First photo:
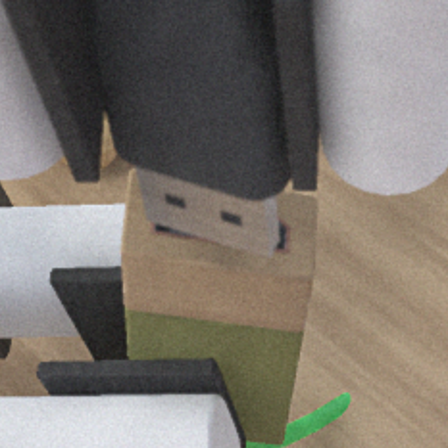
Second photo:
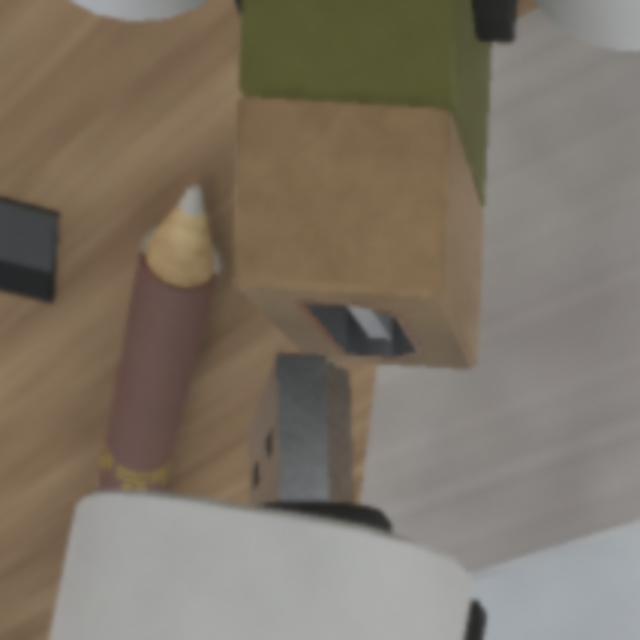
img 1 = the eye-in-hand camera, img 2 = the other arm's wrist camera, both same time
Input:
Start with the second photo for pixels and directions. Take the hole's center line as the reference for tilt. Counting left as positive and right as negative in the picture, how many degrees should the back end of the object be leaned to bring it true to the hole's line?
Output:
4°

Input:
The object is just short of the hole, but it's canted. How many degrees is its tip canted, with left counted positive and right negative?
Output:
+4°
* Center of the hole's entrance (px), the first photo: (222,222)
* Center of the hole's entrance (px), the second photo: (366,332)

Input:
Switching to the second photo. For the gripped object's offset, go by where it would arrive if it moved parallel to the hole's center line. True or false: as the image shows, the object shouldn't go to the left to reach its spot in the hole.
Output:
True

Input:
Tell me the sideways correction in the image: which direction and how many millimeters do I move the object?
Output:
Right, 4 mm

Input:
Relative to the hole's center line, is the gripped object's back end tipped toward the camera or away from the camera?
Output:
Toward

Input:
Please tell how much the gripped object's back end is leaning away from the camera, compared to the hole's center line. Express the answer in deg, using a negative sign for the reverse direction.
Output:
-10
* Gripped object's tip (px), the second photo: (299,393)

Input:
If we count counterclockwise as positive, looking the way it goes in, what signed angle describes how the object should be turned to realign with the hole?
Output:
19°

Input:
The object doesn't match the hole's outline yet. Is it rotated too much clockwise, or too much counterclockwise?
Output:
It's rotated too much clockwise.
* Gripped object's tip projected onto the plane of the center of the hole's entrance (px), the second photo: (301,326)
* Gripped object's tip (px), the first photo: (216,226)
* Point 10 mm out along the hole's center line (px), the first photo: (225,156)
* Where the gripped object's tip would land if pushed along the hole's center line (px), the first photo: (215,250)
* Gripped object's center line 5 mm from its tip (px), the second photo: (301,474)
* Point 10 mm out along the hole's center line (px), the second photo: (359,497)
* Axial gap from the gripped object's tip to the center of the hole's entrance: 4 mm
